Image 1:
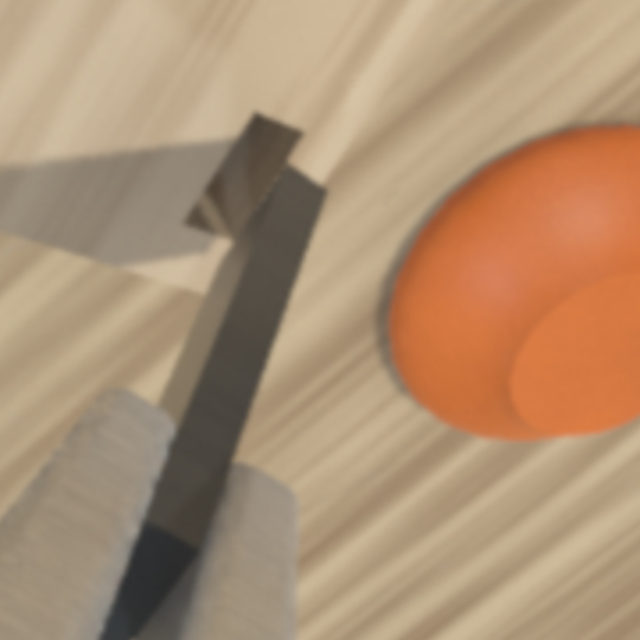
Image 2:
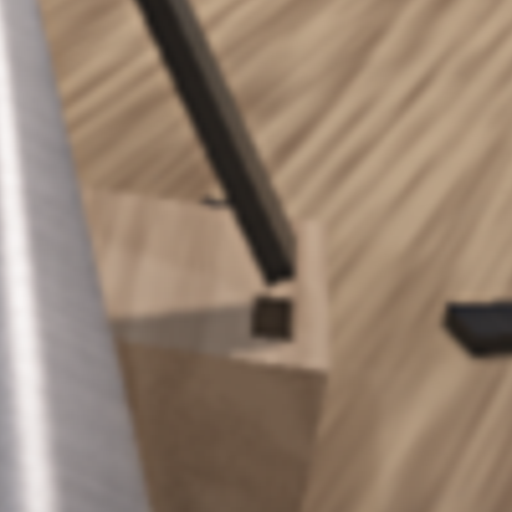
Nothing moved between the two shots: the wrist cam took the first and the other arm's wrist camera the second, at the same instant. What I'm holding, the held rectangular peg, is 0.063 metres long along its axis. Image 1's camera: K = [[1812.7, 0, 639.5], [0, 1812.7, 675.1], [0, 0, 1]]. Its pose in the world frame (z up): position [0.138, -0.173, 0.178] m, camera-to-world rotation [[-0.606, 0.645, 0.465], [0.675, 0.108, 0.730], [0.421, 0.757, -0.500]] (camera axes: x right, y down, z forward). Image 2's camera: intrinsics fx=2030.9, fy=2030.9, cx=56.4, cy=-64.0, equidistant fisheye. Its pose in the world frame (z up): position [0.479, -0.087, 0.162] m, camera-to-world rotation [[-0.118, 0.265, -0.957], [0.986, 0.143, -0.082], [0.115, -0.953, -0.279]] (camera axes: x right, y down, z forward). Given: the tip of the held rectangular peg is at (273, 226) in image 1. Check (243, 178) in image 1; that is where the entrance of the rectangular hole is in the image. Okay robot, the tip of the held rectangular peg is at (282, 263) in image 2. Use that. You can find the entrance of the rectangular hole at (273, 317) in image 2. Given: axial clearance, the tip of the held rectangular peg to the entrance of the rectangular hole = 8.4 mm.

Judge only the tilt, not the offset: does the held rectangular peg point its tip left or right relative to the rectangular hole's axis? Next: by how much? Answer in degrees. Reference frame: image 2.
Right, 31°
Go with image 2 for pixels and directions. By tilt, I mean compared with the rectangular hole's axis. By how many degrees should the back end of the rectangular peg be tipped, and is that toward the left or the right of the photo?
31°, toward the right.
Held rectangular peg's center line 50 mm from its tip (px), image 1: (165, 498)
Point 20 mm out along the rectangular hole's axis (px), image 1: (309, 309)
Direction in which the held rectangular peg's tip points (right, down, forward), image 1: [0.00, -0.61, 0.79]
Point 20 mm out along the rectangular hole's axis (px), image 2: (295, 191)
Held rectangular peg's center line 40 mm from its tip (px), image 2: (171, 19)
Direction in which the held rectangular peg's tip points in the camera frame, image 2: [0.41, 0.88, 0.22]
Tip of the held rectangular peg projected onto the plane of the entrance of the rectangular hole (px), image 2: (273, 315)
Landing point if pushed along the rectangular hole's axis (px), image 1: (247, 172)
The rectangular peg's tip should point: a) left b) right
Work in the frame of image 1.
a
